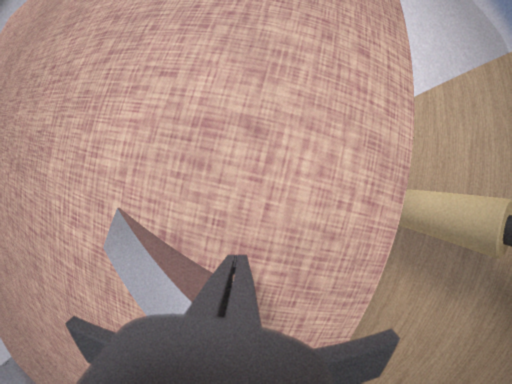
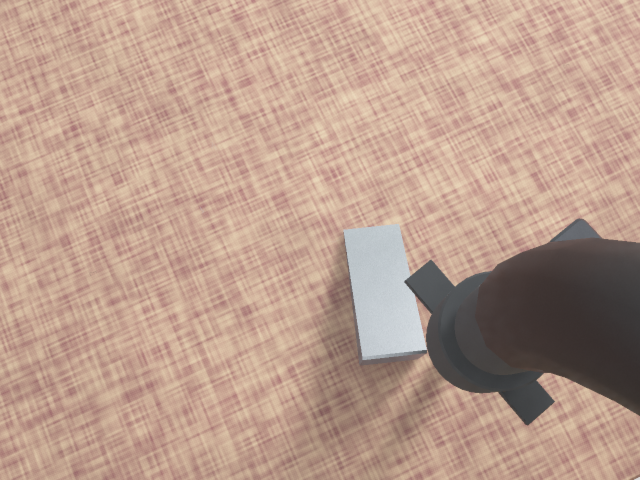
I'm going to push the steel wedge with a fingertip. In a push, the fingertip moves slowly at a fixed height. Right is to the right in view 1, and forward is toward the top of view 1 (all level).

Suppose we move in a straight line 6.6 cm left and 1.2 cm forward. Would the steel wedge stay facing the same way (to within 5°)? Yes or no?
No

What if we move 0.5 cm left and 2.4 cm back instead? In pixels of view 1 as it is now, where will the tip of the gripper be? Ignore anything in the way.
(231, 289)
